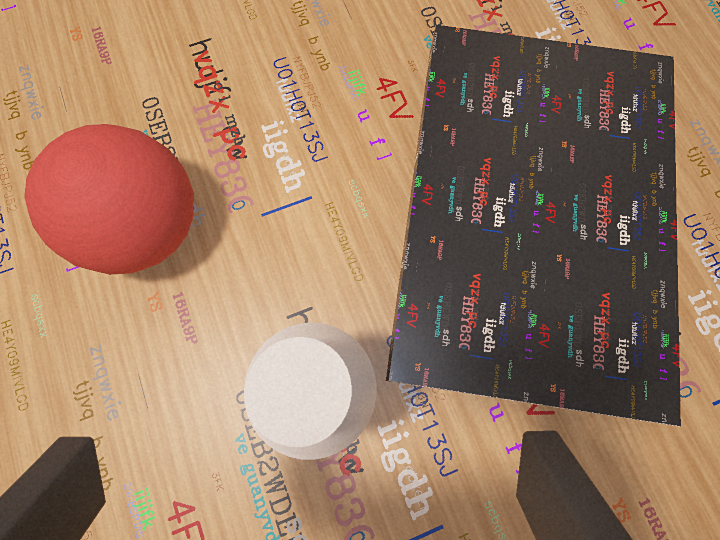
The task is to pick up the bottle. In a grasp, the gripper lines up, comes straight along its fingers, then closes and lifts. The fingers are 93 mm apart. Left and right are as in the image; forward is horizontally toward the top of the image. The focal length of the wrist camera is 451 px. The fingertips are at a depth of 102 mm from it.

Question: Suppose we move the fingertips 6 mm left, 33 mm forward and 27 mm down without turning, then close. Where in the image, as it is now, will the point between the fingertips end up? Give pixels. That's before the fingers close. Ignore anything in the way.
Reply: (301, 329)

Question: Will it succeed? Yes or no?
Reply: Yes

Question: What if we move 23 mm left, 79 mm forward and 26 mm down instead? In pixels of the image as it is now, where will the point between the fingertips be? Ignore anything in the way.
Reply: (253, 186)

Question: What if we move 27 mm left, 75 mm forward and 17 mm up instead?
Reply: (195, 126)

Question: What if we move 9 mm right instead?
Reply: (350, 464)

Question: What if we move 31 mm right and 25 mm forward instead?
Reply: (442, 352)
